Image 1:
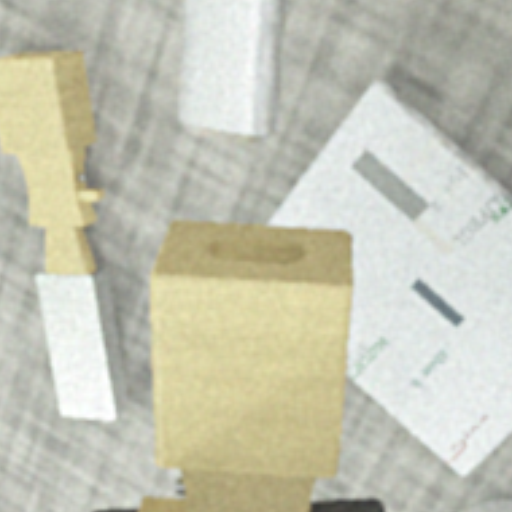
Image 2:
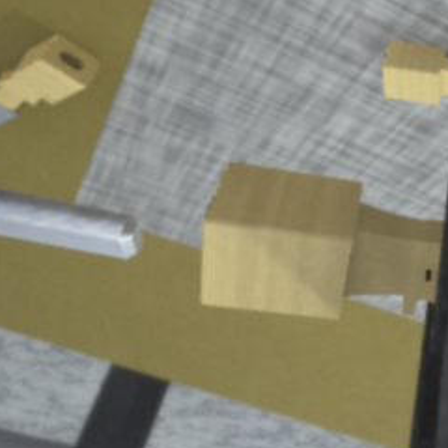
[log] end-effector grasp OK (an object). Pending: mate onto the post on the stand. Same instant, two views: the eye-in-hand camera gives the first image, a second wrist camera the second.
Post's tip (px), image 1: (227, 137)
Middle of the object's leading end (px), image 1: (256, 250)
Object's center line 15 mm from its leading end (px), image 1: (251, 412)
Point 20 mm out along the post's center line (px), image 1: (214, 379)
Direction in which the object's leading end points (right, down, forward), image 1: [0.05, -0.84, -0.54]
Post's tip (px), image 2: (137, 238)
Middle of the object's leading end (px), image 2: (214, 232)
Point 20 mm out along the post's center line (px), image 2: (296, 269)
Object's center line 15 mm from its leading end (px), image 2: (333, 247)
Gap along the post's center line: 9 mm
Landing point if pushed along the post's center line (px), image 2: (141, 217)
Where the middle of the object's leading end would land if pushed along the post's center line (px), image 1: (264, 137)
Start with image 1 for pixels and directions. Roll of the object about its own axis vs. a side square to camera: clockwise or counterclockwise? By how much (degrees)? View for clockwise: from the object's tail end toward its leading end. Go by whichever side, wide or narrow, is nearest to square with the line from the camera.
Counterclockwise, 3°
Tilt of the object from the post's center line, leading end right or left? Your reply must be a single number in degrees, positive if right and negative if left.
-2
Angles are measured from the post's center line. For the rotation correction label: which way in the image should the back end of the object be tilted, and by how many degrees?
Left, 2°
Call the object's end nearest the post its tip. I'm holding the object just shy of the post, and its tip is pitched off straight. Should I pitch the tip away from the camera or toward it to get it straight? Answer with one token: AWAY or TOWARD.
AWAY
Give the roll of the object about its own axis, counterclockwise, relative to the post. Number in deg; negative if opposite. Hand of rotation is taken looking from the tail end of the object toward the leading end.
-19
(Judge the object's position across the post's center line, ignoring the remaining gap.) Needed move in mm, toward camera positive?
1 mm
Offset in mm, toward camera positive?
-1 mm
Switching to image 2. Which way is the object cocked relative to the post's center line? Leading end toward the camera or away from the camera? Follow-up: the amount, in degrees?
Toward, 1°
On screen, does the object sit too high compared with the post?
Yes
